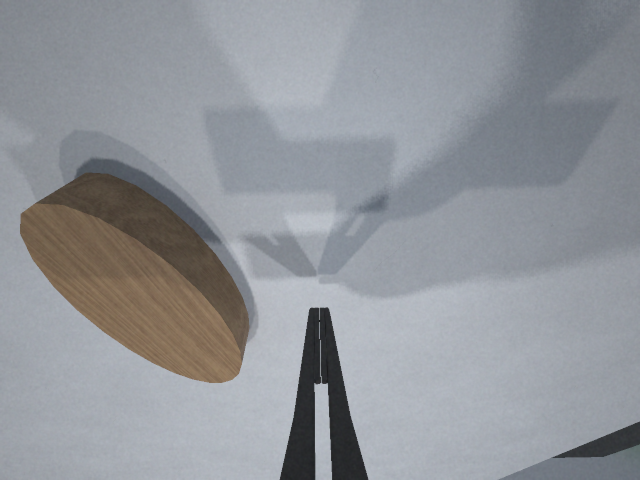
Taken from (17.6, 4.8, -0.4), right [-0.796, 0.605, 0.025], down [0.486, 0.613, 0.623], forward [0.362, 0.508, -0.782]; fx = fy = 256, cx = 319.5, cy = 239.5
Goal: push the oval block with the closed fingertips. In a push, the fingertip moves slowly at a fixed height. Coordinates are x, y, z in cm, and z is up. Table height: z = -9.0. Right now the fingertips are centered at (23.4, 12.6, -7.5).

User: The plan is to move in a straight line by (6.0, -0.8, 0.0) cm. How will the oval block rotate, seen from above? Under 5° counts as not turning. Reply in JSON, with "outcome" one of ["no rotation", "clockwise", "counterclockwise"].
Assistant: {"outcome": "clockwise"}
